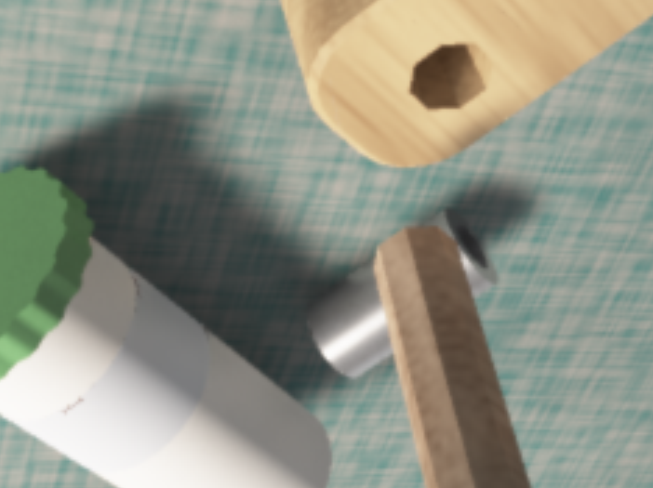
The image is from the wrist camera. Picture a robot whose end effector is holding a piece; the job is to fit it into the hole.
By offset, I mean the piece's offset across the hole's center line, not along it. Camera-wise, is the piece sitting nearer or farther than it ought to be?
farther
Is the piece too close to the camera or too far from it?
Too far
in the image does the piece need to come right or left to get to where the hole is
right
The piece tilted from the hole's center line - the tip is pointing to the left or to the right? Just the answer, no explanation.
Right
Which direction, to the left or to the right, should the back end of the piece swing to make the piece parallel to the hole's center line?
Right
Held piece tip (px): (415, 255)
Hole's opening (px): (451, 77)
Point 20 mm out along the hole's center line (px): (509, 210)
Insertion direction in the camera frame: [-0.28, -0.59, 0.75]
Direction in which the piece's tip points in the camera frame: [-0.23, -0.61, 0.76]
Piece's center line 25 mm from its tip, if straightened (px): (485, 458)
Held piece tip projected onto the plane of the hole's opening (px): (390, 182)
